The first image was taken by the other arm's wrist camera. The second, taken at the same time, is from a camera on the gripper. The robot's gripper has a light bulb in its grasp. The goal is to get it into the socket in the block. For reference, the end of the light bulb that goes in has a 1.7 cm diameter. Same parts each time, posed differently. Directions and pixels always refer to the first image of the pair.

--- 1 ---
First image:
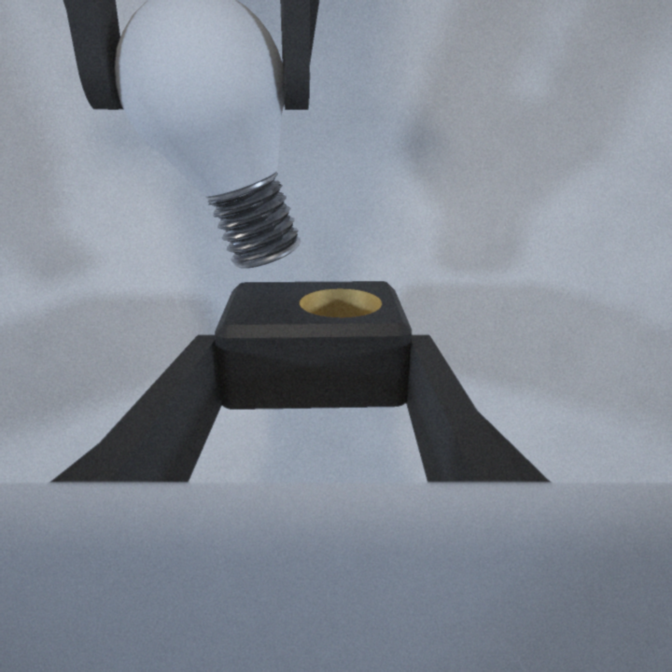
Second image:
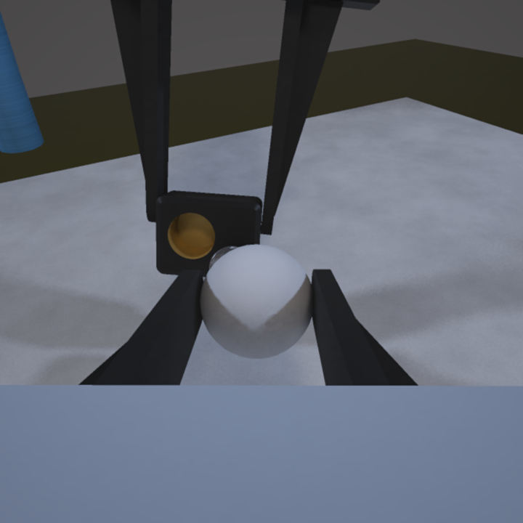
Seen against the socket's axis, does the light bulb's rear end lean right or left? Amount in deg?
left, 17 deg

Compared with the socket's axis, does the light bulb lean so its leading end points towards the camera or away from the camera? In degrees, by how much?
away, 3 deg

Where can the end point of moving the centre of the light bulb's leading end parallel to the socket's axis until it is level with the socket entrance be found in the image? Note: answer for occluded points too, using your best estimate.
[269, 290]

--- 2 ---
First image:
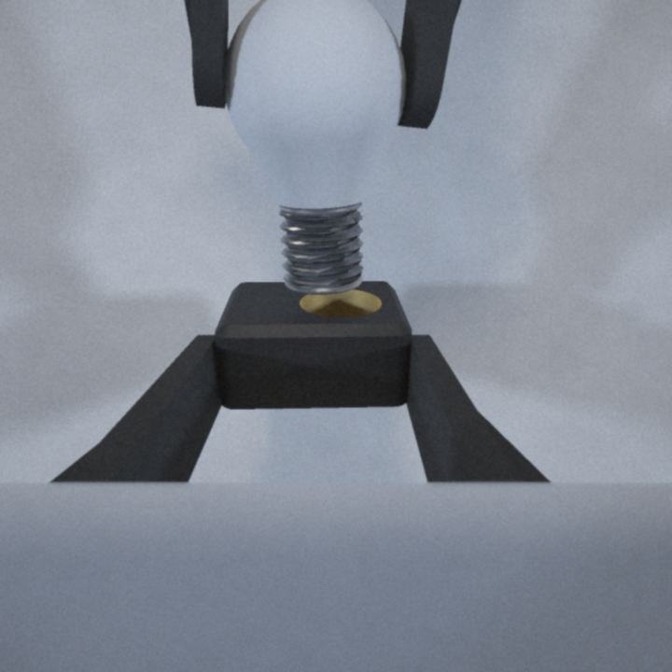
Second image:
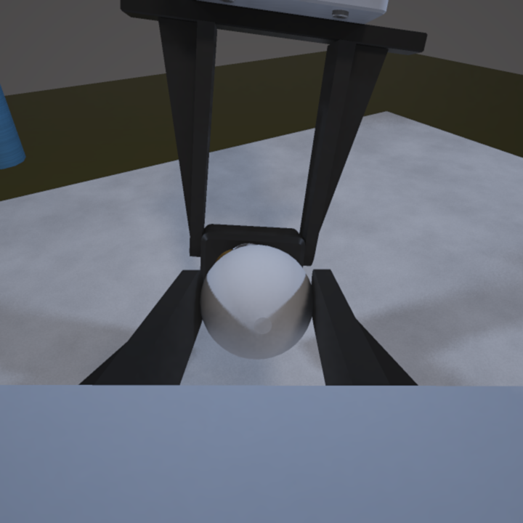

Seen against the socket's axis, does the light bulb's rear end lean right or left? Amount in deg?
left, 2 deg

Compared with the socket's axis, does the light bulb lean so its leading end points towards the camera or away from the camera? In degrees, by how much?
0 deg

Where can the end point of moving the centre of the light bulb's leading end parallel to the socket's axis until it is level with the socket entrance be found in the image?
[323, 310]

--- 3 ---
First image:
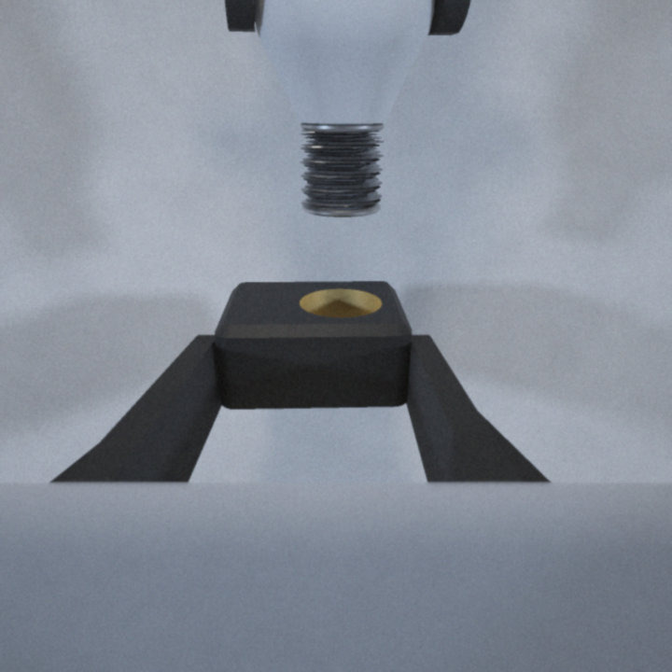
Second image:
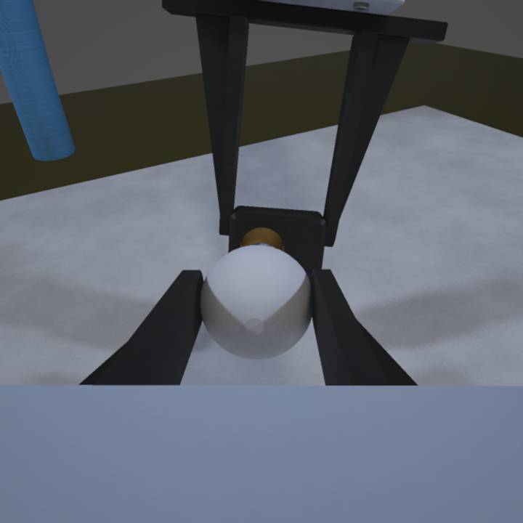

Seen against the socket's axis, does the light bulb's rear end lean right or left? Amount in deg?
0 deg

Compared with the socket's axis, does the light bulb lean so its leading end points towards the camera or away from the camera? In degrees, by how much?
0 deg

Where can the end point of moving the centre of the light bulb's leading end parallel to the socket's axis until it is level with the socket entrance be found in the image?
[340, 302]

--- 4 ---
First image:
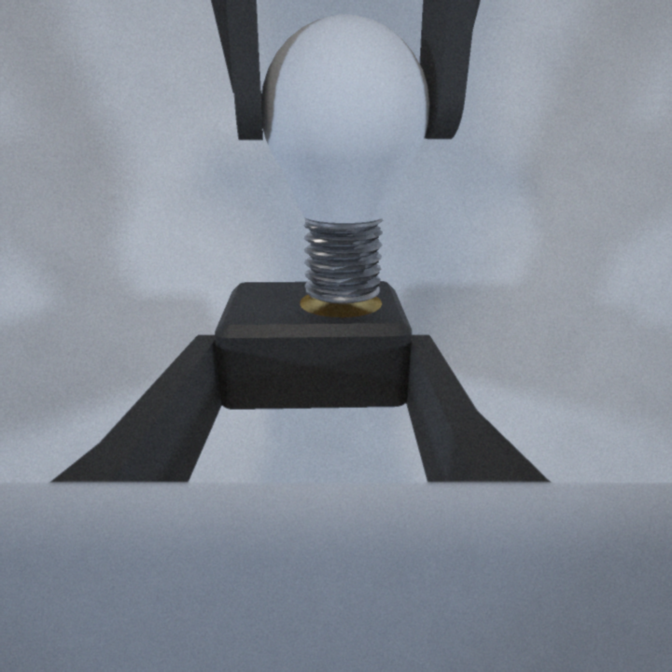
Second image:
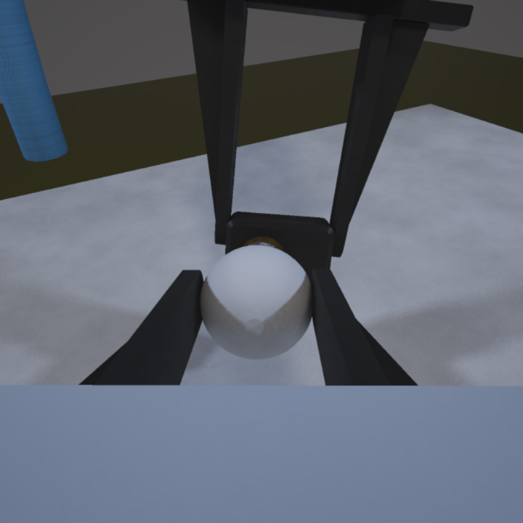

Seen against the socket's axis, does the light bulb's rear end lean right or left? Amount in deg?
0 deg

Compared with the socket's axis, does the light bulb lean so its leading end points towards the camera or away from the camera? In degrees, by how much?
towards, 1 deg

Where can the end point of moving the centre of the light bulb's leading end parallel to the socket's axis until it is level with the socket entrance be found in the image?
[342, 301]

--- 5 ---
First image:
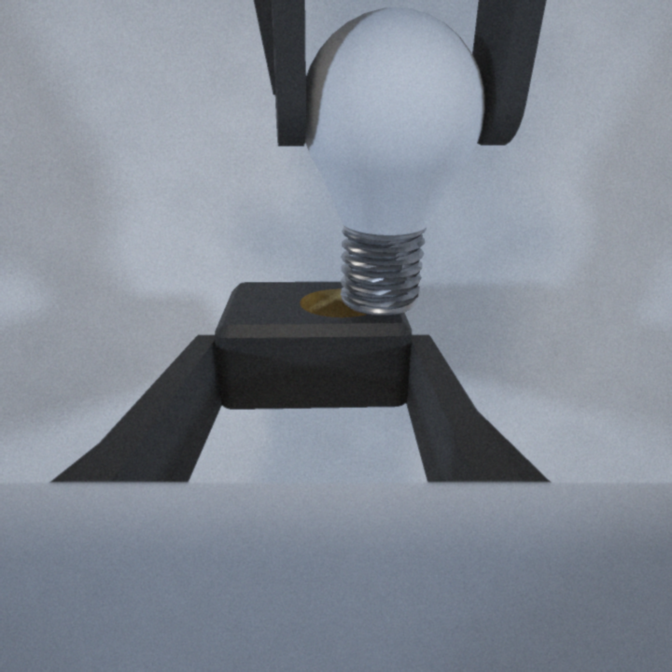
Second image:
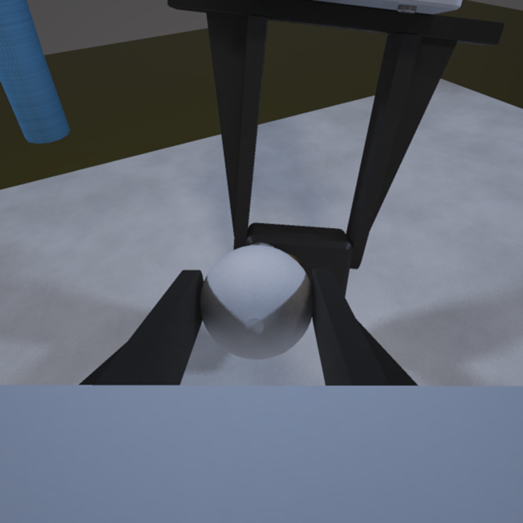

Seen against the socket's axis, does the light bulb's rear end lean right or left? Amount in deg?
right, 1 deg

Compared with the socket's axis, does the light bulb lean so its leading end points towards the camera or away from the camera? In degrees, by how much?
away, 5 deg

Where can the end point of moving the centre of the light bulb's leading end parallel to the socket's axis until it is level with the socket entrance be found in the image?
[379, 310]
